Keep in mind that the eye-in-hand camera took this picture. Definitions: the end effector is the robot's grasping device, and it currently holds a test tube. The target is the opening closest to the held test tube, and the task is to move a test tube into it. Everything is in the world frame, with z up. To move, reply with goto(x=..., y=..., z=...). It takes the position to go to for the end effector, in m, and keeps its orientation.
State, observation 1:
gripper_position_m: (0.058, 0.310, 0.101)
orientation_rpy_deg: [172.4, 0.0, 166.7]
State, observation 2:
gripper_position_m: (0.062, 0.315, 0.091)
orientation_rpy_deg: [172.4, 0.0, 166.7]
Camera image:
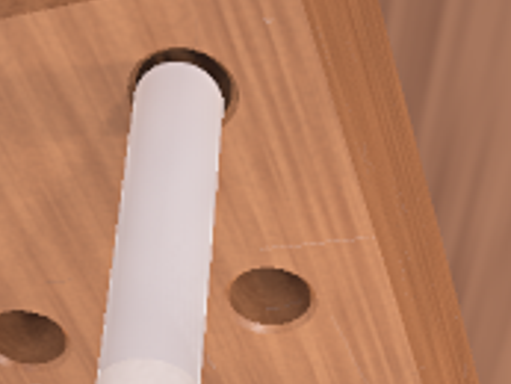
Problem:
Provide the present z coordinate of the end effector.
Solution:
0.091
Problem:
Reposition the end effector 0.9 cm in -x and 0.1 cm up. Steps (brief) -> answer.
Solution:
Now at (0.062, 0.315, 0.091)
Move by (-0.009, 0.000, 0.001)
x: 0.062 - 0.009 = 0.053
y: 0.315 + 0.000 = 0.315
z: 0.091 + 0.001 = 0.092
So: goto(x=0.053, y=0.315, z=0.092)
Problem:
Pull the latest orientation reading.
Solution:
[172.4, 0.0, 166.7]
